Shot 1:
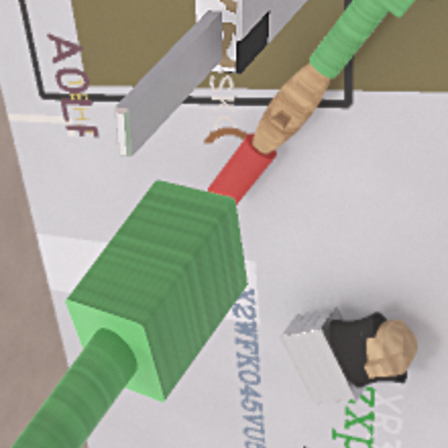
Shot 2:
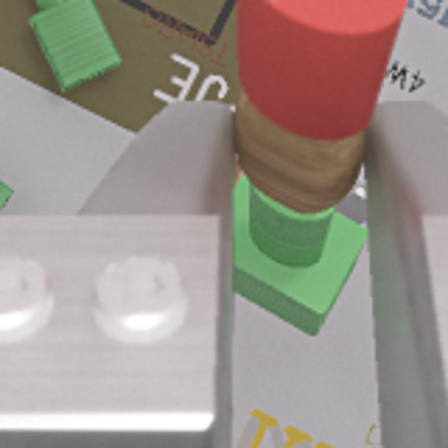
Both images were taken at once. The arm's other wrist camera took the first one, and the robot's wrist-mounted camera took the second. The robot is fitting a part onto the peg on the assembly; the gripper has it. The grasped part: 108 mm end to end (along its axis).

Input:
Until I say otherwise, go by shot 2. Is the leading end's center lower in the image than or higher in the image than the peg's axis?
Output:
lower
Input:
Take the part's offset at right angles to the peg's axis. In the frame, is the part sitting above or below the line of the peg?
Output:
Below
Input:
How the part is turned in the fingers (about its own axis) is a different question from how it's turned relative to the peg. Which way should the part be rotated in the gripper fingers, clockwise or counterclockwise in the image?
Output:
Counterclockwise
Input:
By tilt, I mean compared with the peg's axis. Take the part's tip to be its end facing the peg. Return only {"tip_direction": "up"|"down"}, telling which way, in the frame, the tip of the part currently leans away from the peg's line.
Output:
{"tip_direction": "down"}
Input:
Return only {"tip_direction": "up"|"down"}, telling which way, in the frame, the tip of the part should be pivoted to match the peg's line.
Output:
{"tip_direction": "up"}
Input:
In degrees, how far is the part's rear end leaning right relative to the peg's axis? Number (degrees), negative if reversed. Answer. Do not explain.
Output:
-9
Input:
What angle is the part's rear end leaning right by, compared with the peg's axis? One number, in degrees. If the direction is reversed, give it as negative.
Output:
-9
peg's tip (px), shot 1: (121, 134)
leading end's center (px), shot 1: (203, 233)
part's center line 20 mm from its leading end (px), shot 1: (121, 344)
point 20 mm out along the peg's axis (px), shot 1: (44, 215)
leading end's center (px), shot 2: (281, 269)
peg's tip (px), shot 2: (374, 200)
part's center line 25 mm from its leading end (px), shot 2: (286, 232)
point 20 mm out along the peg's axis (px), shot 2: (412, 195)
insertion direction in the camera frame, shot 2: [-0.16, 0.16, 0.97]
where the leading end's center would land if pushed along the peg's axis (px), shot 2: (272, 268)
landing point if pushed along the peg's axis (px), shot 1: (228, 203)
